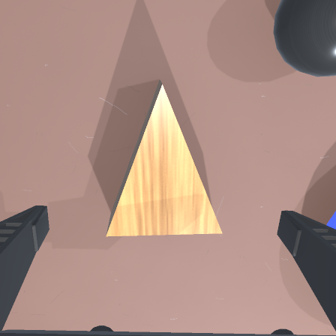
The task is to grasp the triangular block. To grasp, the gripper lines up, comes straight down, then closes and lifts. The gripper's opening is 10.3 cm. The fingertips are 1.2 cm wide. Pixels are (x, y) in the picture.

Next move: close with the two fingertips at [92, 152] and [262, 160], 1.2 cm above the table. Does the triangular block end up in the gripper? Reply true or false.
true
